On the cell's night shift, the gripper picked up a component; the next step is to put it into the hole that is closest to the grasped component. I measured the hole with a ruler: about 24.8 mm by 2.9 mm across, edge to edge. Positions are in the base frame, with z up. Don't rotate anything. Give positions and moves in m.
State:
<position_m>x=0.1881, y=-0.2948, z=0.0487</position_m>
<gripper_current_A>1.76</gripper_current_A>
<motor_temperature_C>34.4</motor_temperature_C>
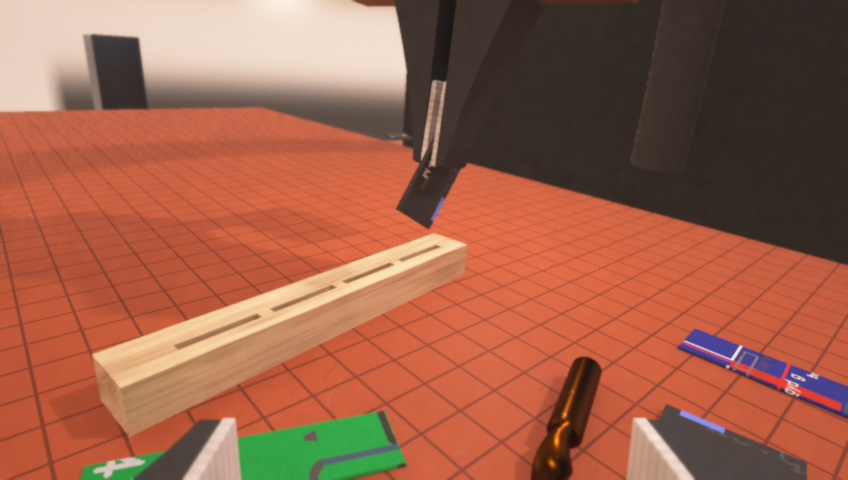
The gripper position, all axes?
x=0.1881, y=-0.2948, z=0.0487

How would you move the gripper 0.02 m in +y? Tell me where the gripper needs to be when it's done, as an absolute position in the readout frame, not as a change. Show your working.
Now at x=0.1881, y=-0.2948, z=0.0487
Move by x=0.0000, y=0.0200, z=0.0000
x: 0.1881 + 0.0000 = 0.1881
y: -0.2948 + 0.0200 = -0.2748
z: 0.0487 + 0.0000 = 0.0487
=> x=0.1881, y=-0.2748, z=0.0487

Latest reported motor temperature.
34.4 C

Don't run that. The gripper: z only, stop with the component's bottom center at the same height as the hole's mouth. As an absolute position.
x=0.1881, y=-0.2948, z=0.0357
